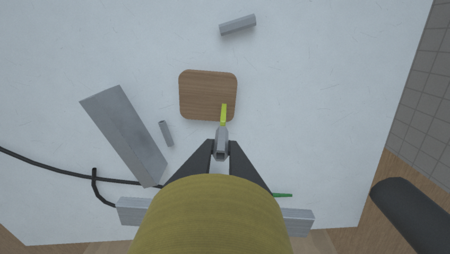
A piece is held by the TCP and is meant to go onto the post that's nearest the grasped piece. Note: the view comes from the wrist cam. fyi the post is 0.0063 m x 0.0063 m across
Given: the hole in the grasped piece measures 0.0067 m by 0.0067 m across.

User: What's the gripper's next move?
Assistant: It's lined up and straight, so slide it straight on.

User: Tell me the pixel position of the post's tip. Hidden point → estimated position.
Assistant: (222, 123)

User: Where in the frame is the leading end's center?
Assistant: (222, 130)

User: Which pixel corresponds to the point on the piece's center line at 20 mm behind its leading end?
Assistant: (221, 141)

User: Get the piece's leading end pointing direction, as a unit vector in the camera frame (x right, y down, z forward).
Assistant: [0.02, -0.46, 0.89]

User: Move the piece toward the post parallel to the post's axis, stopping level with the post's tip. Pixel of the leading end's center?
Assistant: (222, 123)
